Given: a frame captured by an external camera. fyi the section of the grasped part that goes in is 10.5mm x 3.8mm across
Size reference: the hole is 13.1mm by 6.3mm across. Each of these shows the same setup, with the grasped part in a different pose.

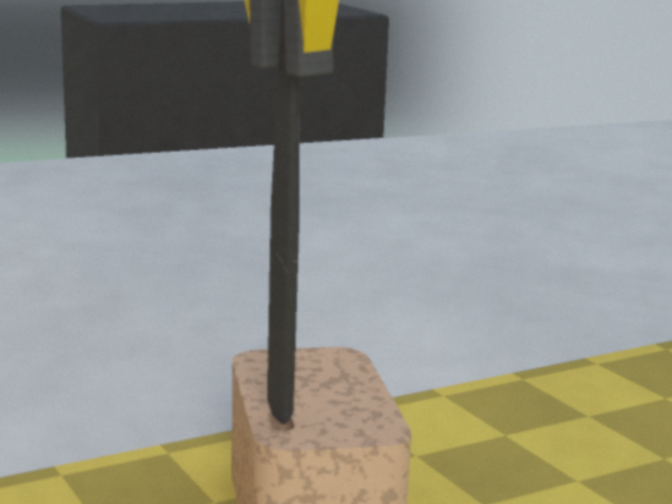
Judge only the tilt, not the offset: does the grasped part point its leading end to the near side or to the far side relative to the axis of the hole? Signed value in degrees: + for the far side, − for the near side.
9
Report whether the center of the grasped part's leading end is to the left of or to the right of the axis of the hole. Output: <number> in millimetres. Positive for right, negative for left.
-0.3
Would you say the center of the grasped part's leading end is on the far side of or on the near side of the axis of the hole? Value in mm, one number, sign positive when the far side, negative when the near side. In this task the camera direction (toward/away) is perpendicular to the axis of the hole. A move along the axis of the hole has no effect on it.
0.0
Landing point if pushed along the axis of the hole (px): [279, 420]
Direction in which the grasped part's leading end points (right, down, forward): [-0.01, 0.89, 0.45]

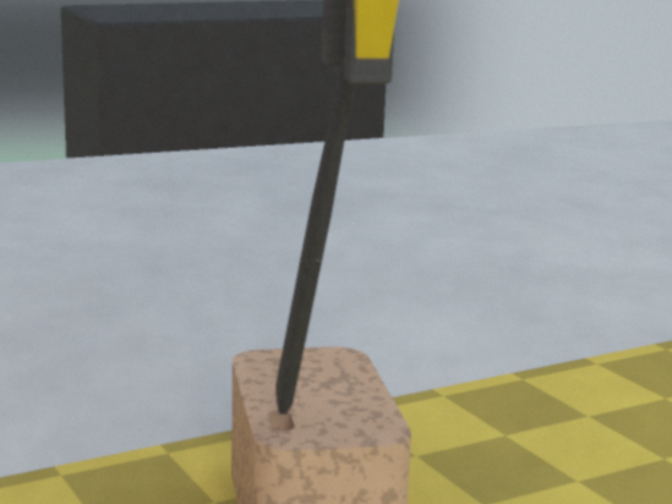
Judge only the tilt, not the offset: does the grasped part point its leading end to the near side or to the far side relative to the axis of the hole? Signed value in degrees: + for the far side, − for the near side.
12
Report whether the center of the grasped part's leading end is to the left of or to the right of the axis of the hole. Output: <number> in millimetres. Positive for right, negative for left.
0.0
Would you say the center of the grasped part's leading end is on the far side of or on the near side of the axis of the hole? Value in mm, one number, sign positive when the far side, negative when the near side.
0.1
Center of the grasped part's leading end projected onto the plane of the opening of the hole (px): [281, 420]
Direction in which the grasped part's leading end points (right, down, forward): [-0.14, 0.85, 0.50]

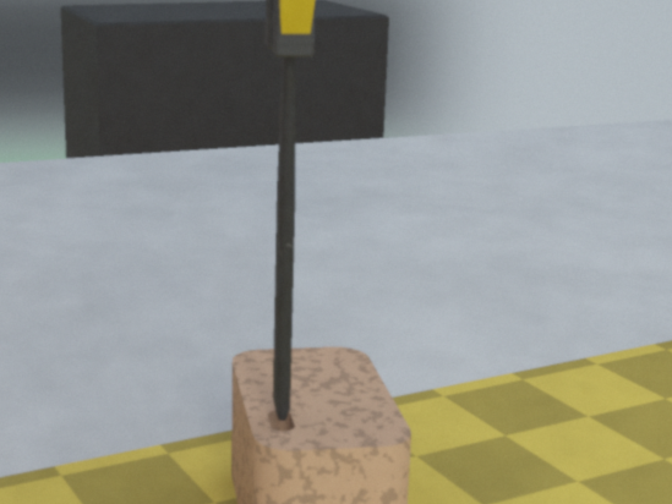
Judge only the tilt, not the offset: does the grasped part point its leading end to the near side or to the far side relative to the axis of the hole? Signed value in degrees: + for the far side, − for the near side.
0
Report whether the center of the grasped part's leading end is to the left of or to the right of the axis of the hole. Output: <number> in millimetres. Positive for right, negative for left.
0.0
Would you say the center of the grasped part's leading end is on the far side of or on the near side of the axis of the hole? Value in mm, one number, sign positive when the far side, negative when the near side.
0.0
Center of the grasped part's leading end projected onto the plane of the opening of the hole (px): [281, 420]
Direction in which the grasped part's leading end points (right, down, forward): [-0.01, 0.95, 0.31]

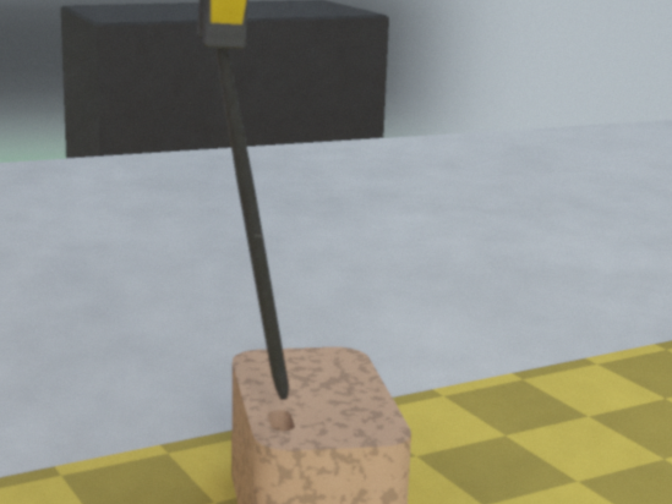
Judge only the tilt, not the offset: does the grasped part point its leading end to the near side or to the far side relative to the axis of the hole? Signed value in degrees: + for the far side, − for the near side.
9
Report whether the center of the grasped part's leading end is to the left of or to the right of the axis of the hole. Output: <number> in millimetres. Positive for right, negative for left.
0.3
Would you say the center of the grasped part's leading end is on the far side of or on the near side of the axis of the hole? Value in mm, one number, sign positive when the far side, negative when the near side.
-0.5
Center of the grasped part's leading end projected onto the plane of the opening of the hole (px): [282, 421]
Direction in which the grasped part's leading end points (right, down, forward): [0.16, 0.88, 0.44]

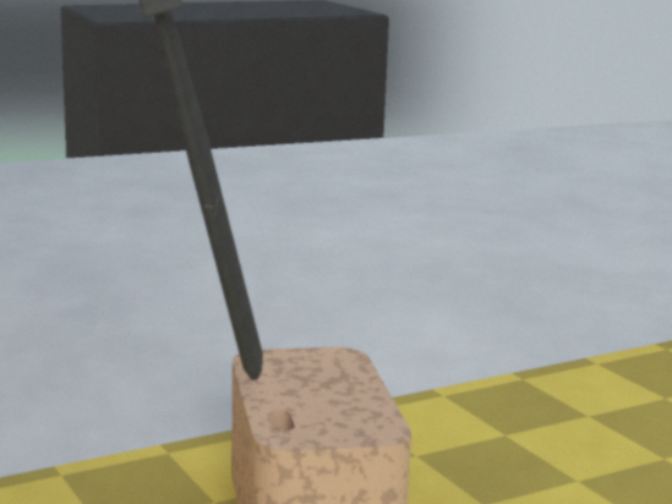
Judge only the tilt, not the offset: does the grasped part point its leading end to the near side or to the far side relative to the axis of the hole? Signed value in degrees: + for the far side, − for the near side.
4
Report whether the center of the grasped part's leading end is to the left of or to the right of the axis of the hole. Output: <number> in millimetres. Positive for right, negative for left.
-6.6
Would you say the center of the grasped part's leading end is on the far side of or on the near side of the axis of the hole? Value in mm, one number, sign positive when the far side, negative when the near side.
-6.5
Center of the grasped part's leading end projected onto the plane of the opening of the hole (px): [255, 430]
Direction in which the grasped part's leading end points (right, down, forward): [0.23, 0.91, 0.36]

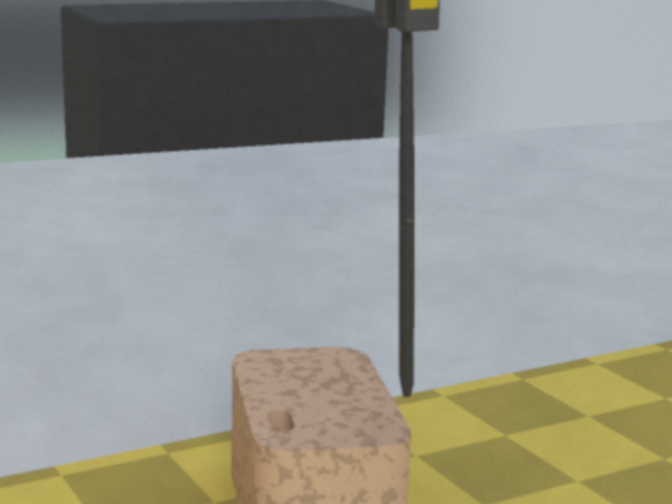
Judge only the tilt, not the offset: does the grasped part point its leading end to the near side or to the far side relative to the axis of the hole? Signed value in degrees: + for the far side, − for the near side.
-2
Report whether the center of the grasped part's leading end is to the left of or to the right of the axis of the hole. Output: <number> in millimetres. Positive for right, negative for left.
32.9
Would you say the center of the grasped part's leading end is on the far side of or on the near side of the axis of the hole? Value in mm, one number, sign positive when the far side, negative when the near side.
7.6
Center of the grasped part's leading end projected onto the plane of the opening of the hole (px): [405, 414]
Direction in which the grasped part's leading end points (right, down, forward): [0.03, 0.96, 0.27]

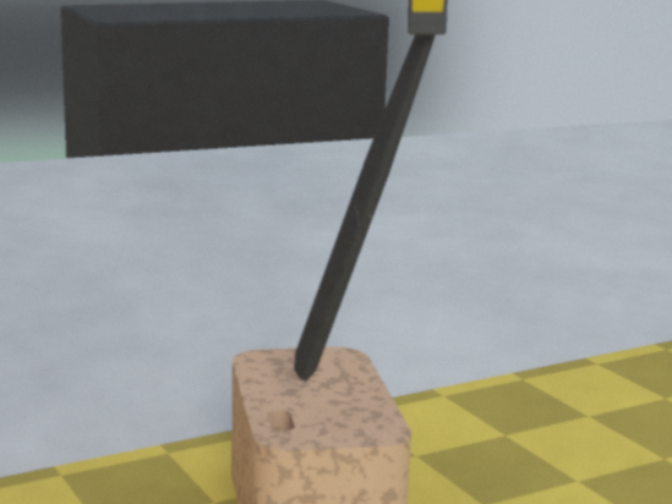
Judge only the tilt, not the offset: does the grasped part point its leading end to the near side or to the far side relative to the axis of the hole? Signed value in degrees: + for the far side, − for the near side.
2
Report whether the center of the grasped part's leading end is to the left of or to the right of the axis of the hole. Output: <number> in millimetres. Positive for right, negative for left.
4.9
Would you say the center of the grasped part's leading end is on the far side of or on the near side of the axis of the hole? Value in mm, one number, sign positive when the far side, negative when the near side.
5.2
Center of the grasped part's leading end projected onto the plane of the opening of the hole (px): [299, 412]
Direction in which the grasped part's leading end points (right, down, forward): [-0.30, 0.89, 0.33]

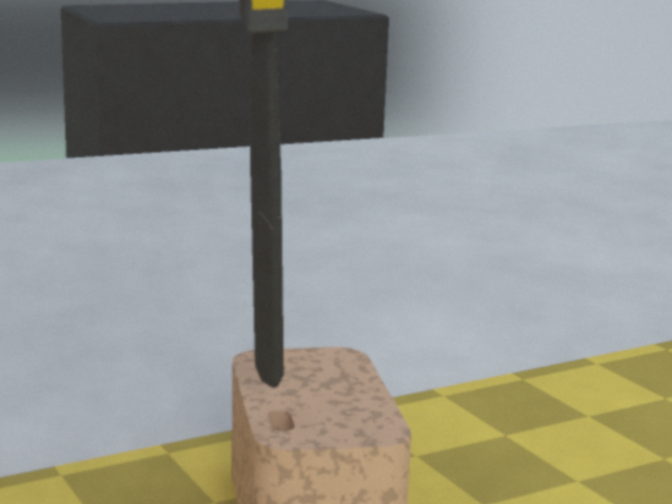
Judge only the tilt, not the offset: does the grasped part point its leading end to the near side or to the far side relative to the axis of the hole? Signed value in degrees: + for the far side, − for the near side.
6
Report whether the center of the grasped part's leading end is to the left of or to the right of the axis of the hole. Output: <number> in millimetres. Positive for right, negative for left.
-3.3
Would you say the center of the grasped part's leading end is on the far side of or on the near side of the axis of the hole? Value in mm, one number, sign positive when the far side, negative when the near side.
3.4
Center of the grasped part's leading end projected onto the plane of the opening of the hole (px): [268, 414]
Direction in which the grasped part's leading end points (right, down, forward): [0.02, 0.92, 0.40]
